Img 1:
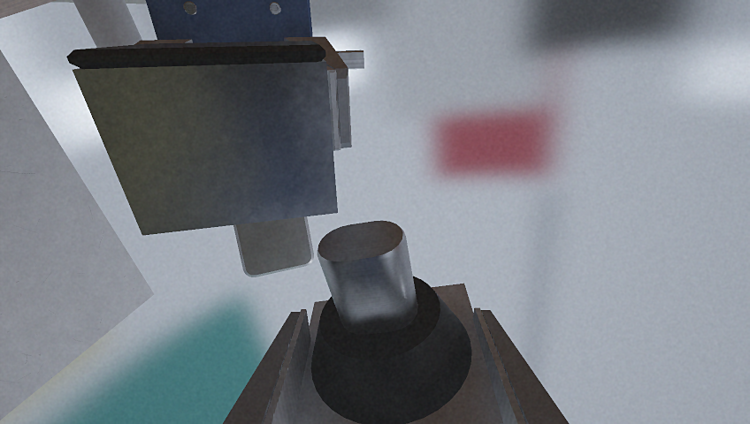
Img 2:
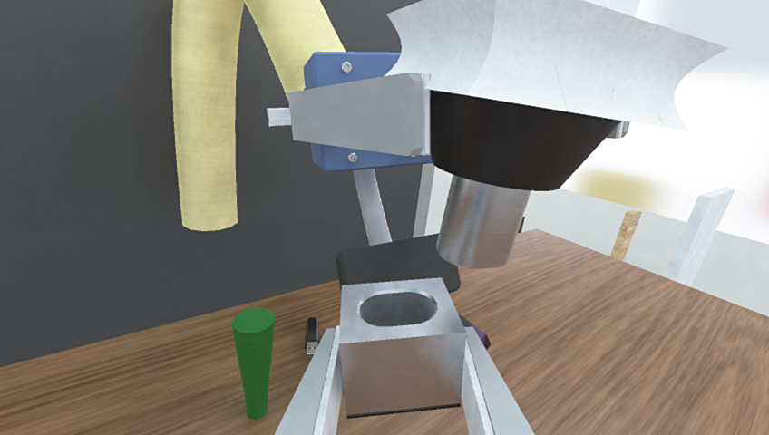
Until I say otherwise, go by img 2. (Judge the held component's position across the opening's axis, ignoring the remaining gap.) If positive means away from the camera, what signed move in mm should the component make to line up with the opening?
-7.5 mm

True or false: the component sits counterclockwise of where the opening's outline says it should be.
True.

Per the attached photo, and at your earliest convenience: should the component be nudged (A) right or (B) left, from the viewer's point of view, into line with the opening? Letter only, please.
B

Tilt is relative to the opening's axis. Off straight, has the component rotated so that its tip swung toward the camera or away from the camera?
Toward the camera

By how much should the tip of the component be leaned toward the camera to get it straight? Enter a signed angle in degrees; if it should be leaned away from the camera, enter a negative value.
-2°

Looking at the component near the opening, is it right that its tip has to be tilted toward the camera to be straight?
No

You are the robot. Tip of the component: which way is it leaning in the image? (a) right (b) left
b

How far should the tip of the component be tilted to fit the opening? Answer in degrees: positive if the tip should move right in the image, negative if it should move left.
+10°
